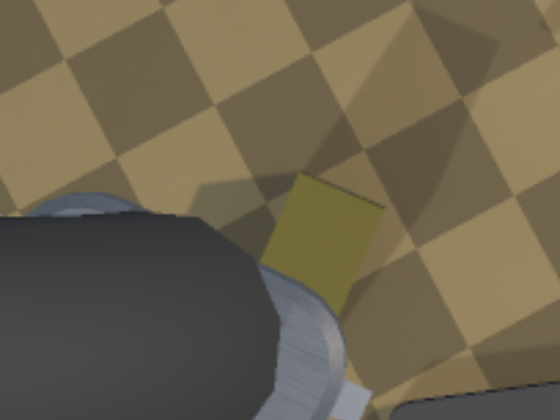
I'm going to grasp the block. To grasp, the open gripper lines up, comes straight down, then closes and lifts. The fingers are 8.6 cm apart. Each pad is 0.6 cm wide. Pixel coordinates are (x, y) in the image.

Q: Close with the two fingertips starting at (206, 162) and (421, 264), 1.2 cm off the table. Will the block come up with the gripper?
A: Yes
